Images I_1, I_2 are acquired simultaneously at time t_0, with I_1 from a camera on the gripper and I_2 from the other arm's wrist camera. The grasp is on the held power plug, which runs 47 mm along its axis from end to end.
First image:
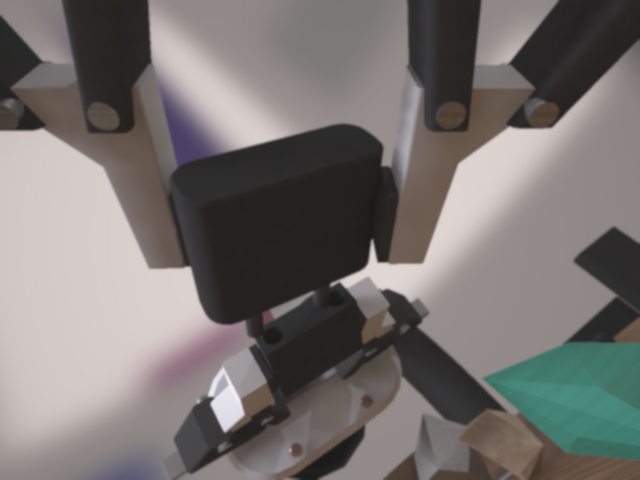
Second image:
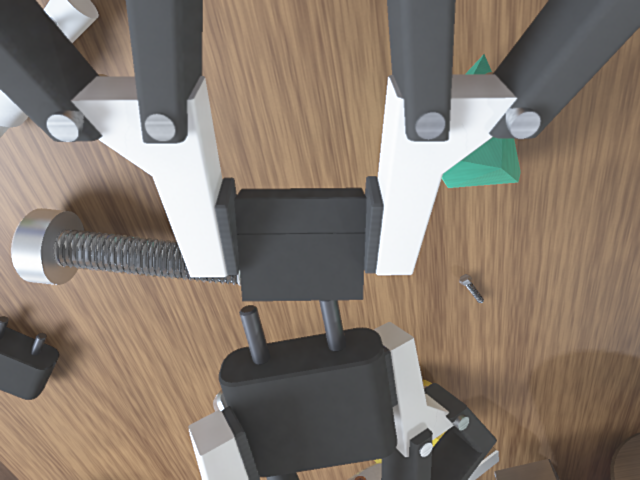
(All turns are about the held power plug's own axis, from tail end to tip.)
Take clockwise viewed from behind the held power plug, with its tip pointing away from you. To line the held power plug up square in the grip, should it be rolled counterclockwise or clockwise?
Clockwise
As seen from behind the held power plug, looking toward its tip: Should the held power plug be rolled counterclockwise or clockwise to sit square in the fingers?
Clockwise
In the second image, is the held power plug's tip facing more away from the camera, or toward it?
Toward
